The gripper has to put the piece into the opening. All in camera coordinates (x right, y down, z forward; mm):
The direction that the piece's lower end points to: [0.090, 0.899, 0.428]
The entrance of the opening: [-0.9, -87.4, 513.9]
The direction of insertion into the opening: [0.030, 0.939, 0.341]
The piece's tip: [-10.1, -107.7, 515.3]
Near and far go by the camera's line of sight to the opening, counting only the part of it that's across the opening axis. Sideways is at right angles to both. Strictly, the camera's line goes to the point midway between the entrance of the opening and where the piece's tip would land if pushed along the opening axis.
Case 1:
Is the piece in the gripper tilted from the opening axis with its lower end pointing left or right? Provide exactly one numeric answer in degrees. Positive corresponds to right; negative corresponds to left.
4

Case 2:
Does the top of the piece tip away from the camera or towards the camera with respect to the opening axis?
towards

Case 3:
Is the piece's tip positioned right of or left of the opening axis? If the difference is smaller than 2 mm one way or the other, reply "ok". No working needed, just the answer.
left

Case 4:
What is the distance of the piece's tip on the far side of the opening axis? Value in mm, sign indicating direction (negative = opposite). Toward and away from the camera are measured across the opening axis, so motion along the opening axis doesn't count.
8.4
